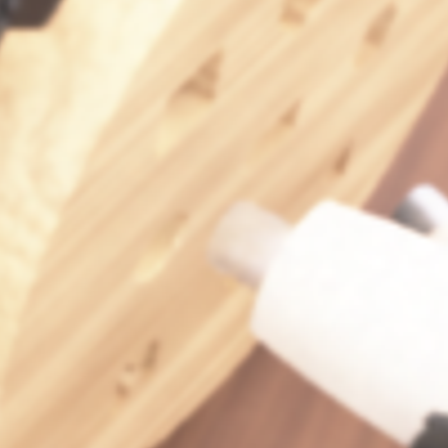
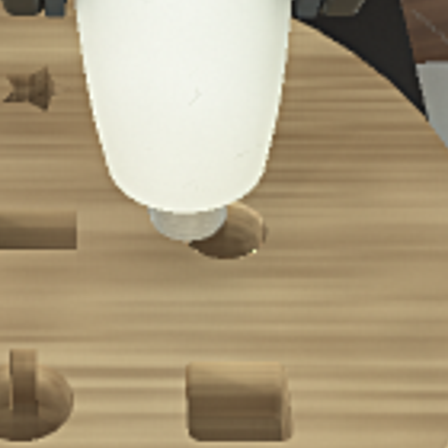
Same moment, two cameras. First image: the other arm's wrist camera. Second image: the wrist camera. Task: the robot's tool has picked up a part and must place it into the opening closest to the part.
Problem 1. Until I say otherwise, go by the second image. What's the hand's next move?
Swing the part's tail end 3° right, pivoting on its tip. Shift the part 4 mm right and 4 mm away from the camera. Then push it straight in.
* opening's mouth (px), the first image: (161, 247)
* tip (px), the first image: (225, 231)
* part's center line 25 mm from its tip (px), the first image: (412, 336)
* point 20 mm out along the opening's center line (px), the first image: (301, 338)
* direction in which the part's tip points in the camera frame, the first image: [-0.77, -0.46, 0.44]
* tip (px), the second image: (187, 215)
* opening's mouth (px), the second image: (223, 228)
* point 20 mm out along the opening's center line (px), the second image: (232, 99)
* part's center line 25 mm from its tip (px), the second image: (184, 47)
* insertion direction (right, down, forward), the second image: [0.00, 0.77, 0.63]
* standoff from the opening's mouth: 5 mm
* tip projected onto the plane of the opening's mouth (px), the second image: (186, 249)
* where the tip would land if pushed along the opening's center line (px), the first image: (187, 207)
